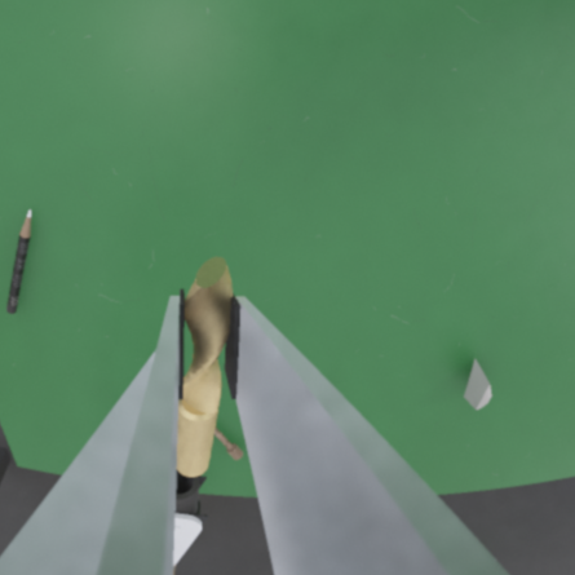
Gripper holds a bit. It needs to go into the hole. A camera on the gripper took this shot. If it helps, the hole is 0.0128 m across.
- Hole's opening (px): (178, 481)
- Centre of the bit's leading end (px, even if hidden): (191, 463)
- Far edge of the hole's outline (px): (178, 468)
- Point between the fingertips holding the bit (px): (204, 330)
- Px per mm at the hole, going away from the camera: 2.0
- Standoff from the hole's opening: 19 mm
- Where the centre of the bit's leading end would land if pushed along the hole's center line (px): (190, 487)
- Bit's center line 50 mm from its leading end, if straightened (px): (195, 371)
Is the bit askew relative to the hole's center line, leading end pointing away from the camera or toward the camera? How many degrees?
Away, 5 degrees
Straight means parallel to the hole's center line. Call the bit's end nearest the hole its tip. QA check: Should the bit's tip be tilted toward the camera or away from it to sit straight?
The tip should be tilted 5° toward the camera.
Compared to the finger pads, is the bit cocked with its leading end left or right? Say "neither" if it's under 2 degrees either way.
neither
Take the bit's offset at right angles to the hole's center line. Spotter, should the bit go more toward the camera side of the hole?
No
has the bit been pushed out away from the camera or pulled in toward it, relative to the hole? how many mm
pulled in toward the camera, 3 mm
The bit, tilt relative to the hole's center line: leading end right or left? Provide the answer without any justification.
Left
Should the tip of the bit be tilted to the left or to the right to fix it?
The tip should be tilted to the right.
